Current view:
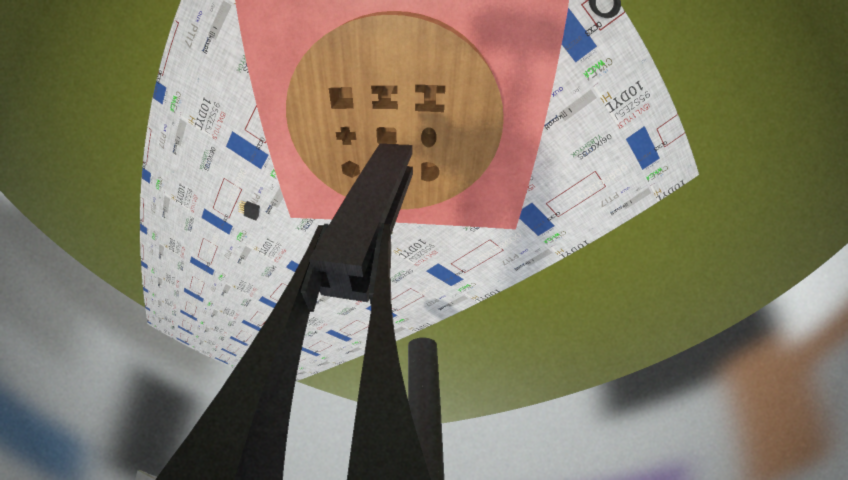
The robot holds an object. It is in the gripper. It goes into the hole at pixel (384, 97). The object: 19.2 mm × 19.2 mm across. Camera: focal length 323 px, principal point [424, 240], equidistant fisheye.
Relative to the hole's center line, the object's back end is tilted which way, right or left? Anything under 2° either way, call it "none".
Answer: left
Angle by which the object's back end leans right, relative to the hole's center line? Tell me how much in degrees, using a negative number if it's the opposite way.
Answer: -7
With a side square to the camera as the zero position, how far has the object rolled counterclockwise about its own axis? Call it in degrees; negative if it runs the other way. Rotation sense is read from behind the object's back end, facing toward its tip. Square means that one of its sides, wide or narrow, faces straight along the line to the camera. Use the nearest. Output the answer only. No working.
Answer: +26
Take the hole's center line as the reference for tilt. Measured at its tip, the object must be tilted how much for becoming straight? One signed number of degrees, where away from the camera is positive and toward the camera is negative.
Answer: -4°
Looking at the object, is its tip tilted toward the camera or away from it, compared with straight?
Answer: away
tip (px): [396, 159]
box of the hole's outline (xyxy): [371, 85, 397, 109]
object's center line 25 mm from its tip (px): [386, 180]
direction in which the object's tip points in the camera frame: [0.15, -0.64, 0.75]
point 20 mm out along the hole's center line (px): [380, 106]
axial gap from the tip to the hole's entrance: 92 mm
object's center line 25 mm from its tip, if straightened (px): [390, 184]
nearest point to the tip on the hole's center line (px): [359, 155]
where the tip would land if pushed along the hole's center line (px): [411, 99]
